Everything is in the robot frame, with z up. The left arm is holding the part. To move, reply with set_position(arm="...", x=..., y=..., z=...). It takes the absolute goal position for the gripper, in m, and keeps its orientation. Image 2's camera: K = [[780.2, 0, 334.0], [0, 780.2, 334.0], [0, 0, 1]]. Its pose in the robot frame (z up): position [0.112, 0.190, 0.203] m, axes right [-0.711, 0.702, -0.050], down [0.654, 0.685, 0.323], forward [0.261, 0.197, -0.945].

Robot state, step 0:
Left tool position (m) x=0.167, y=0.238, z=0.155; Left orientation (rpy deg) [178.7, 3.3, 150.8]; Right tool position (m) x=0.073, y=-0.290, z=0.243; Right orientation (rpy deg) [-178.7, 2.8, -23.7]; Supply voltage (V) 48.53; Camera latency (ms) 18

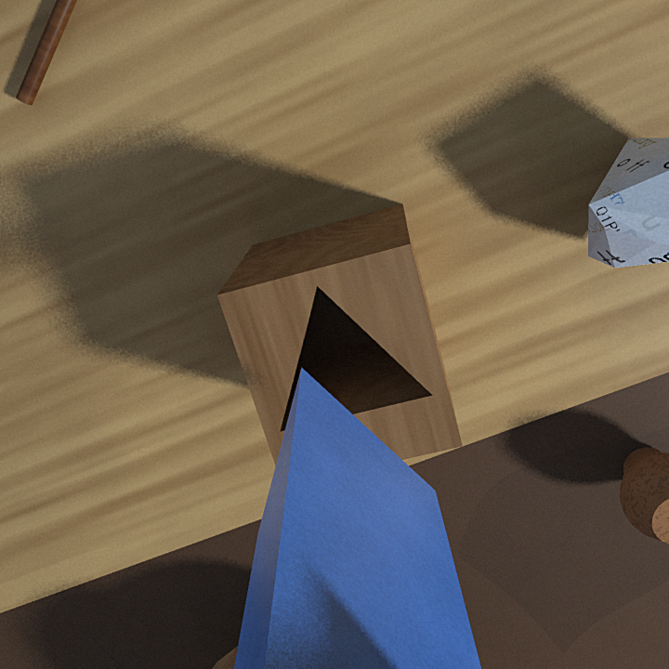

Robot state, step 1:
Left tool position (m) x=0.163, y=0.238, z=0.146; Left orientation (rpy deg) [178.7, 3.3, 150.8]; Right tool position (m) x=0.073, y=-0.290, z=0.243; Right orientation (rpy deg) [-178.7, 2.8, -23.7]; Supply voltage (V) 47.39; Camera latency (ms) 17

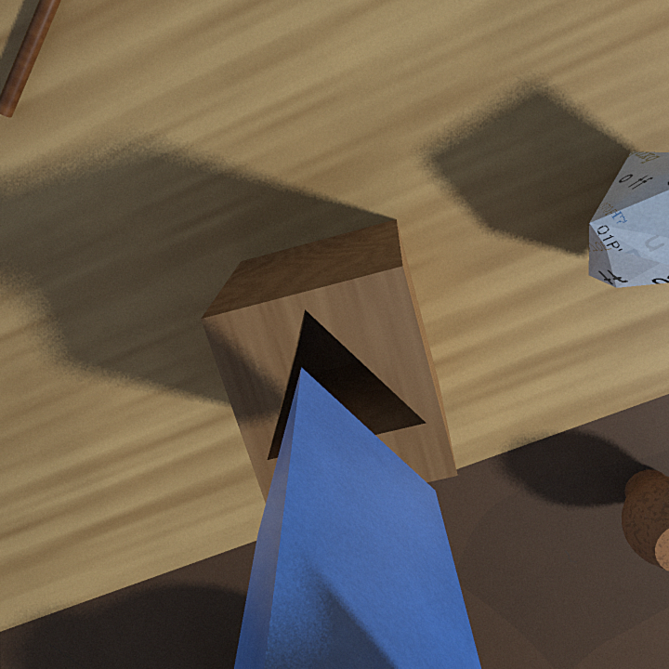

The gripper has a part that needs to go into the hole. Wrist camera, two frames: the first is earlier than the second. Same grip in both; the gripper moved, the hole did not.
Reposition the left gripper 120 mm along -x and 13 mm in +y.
set_position(arm="left", x=0.043, y=0.251, z=0.146)
